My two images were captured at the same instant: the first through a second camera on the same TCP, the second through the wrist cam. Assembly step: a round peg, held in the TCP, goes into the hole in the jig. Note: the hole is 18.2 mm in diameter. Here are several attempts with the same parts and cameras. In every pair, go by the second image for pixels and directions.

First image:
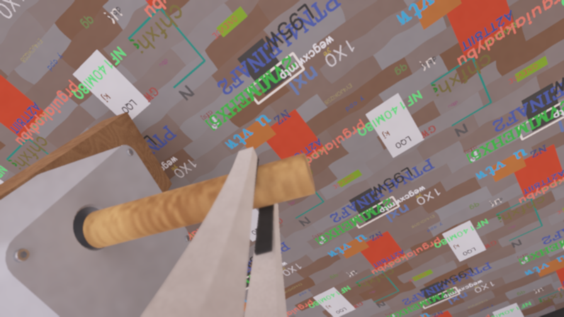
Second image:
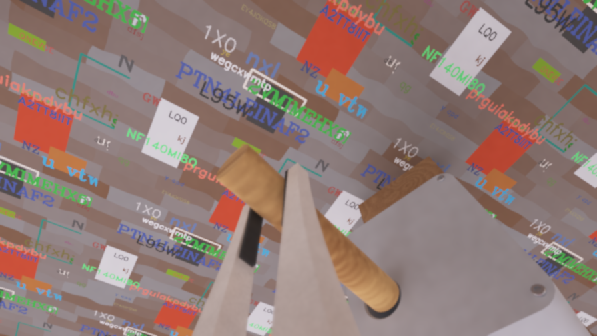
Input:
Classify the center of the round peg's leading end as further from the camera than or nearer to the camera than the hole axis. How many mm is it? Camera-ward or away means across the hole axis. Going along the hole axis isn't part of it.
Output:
Nearer, 1 mm

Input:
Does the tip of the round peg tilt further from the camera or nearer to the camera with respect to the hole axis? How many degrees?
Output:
Further, 2°

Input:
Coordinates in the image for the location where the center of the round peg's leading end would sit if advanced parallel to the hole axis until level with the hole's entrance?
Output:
[385, 296]

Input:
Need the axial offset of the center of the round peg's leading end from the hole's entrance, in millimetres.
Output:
1 mm

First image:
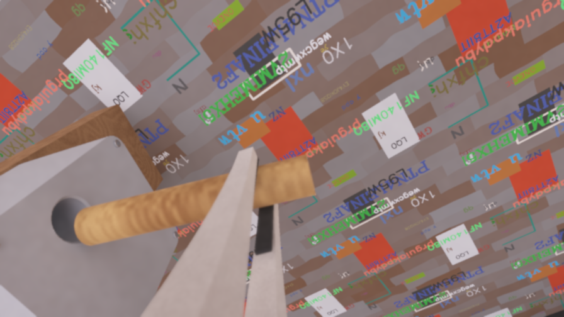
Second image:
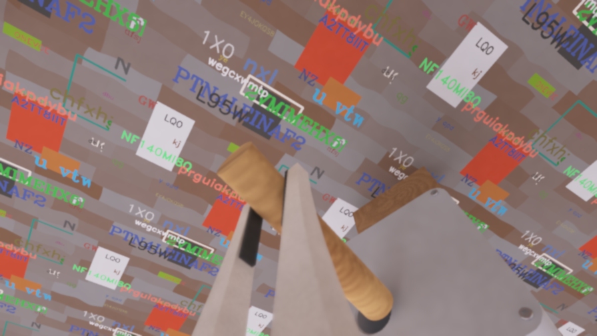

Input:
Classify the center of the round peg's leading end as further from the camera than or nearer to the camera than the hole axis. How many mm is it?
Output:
Nearer, 2 mm

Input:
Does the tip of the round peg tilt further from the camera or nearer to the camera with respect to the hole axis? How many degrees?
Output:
Further, 1°

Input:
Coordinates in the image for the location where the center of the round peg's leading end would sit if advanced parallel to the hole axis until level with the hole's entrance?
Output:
[381, 307]

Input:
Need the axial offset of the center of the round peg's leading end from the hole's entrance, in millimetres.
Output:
4 mm

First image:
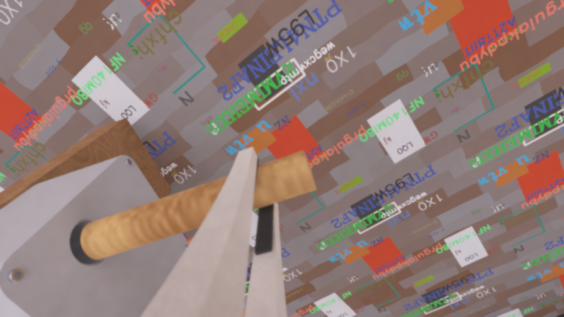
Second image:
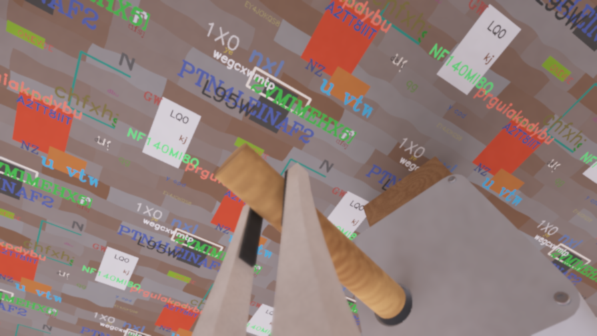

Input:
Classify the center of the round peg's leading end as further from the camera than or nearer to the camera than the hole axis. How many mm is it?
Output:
0 mm

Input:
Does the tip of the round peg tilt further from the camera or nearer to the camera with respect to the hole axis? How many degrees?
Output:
Nearer, 2°

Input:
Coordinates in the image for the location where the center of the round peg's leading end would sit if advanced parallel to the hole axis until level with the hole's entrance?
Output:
[393, 303]

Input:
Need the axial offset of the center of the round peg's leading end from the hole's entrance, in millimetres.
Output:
3 mm

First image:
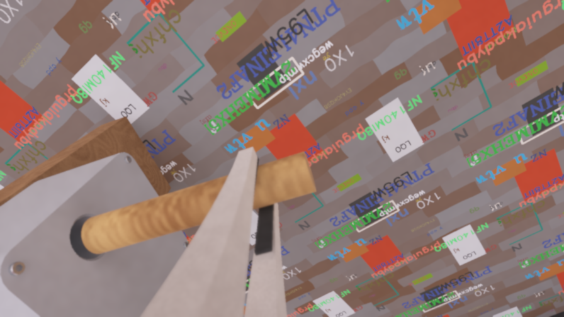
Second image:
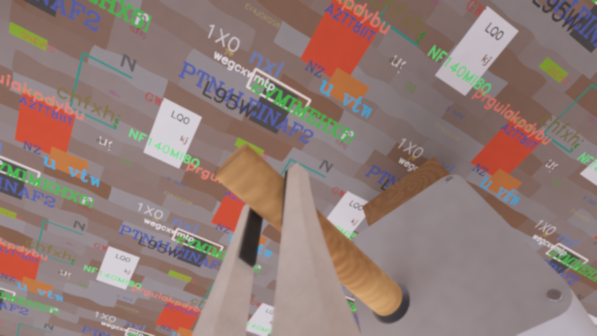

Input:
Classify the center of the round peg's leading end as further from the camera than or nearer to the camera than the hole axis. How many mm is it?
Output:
0 mm

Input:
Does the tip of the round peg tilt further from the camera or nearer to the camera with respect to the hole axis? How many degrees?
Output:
0°

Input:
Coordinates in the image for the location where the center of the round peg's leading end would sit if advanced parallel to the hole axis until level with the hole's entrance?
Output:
[390, 301]

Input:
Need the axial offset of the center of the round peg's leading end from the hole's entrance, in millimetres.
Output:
3 mm
